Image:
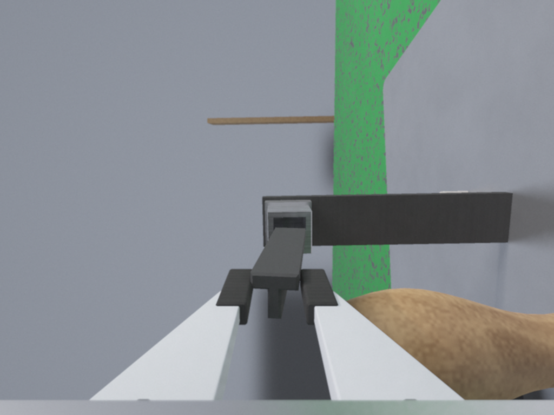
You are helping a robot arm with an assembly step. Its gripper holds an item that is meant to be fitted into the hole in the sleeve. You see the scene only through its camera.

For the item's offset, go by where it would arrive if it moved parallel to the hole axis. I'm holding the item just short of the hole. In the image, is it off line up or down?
down
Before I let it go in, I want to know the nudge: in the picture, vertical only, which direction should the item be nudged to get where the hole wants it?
Up
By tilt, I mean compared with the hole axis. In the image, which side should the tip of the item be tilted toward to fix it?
Left
